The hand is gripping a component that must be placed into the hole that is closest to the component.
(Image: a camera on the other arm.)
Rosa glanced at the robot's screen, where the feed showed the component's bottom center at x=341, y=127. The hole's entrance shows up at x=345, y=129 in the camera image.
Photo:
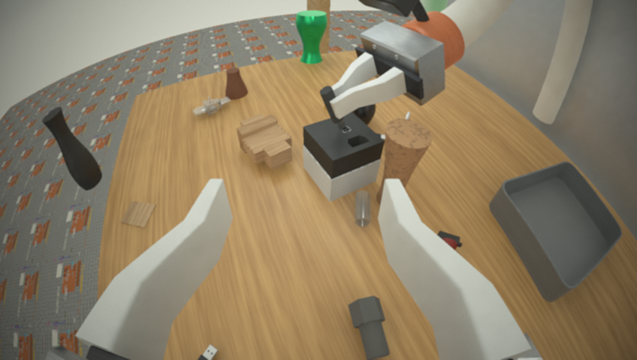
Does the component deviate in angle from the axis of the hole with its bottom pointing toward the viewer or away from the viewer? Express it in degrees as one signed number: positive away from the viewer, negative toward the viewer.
+11

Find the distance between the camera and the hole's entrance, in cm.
29.6 cm

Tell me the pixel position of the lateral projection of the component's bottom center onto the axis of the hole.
x=345, y=125

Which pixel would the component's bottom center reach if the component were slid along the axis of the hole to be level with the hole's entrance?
x=340, y=131
